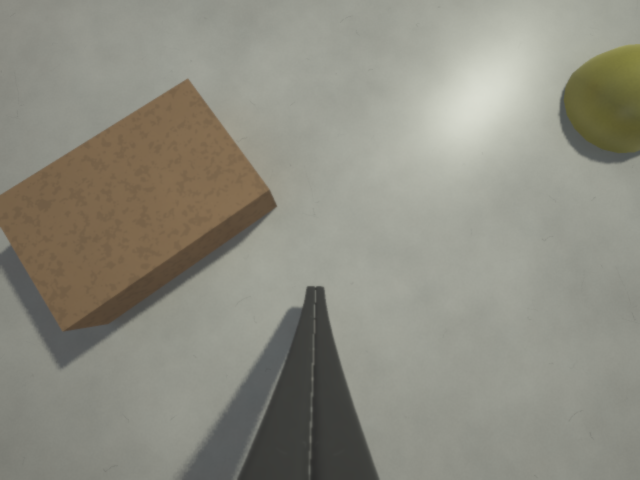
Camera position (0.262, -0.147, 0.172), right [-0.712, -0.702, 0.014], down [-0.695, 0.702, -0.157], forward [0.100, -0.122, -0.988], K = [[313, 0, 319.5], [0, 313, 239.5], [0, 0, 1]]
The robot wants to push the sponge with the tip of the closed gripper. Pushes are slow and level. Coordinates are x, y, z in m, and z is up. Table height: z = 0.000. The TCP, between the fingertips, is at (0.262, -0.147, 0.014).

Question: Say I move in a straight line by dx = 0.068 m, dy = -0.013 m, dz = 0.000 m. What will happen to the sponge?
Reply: It slides, and turns counterclockwise by about 15° (seen from above).

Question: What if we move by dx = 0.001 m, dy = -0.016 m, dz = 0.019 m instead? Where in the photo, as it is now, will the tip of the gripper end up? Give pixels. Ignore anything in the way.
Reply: (338, 262)
